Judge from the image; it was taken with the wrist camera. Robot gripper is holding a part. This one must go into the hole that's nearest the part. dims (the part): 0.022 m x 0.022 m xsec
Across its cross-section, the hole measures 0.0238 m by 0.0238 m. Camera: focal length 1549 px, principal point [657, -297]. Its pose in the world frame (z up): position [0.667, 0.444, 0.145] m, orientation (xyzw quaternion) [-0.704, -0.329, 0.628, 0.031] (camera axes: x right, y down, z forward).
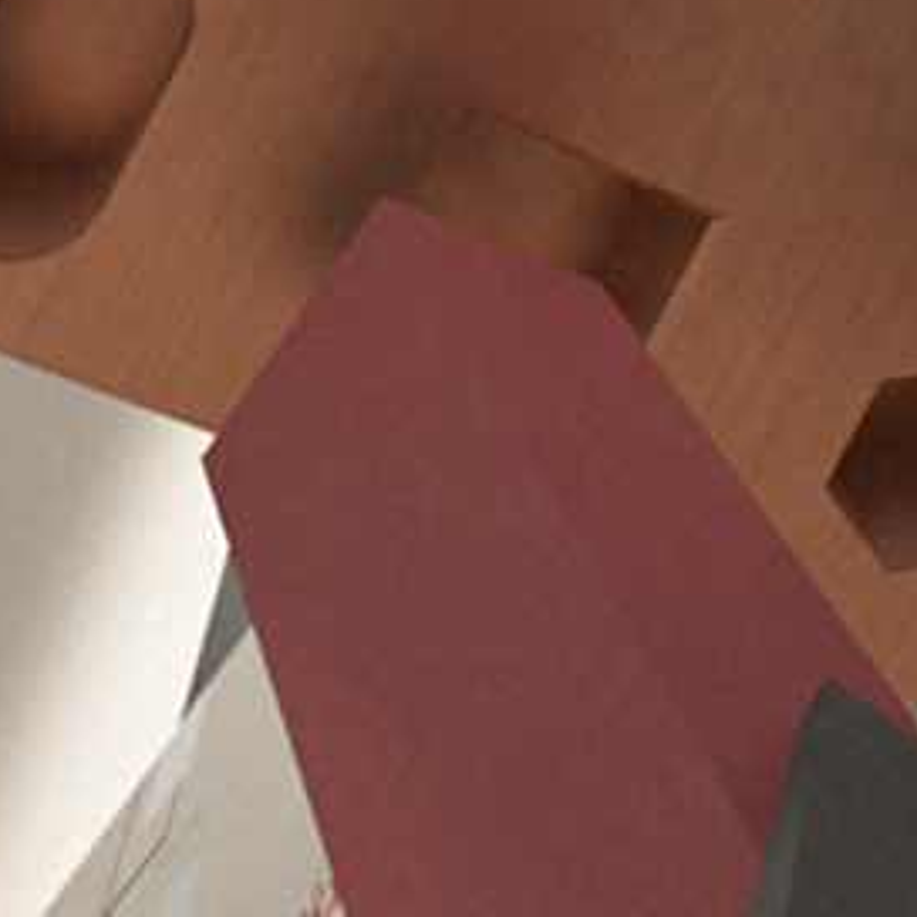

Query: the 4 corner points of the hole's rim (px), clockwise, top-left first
[466, 111], [715, 223], [584, 467], [331, 365]
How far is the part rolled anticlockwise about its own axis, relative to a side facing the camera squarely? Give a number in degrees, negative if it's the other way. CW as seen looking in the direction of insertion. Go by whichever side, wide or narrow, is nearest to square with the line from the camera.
32
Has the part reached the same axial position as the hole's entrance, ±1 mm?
No
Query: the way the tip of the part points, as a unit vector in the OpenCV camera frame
[-0.47, -0.30, 0.83]
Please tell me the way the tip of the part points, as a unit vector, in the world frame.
[-0.88, -0.31, 0.37]
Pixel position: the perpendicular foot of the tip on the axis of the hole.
[544, 383]
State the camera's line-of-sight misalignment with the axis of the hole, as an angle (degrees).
28 degrees
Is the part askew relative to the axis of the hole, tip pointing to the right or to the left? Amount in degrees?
Left, 17 degrees
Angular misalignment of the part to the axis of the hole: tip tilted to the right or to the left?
Left
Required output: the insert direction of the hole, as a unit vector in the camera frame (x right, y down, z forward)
[-0.18, -0.11, 0.98]
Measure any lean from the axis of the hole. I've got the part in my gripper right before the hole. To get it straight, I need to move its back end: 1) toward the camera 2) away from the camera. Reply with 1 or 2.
1
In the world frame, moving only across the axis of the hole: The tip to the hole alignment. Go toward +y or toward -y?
+y
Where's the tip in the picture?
[411, 366]
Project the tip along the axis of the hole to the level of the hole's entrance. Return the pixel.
[407, 276]
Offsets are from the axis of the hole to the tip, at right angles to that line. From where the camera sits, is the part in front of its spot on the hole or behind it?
in front
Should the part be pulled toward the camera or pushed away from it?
pushed
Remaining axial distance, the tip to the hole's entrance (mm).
14 mm
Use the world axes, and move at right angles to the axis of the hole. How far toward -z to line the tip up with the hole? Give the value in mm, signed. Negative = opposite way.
10
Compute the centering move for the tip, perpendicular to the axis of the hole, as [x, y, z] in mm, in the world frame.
[-0.9, 2.4, -9.7]
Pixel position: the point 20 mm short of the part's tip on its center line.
[519, 575]
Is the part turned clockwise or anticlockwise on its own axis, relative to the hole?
Clockwise
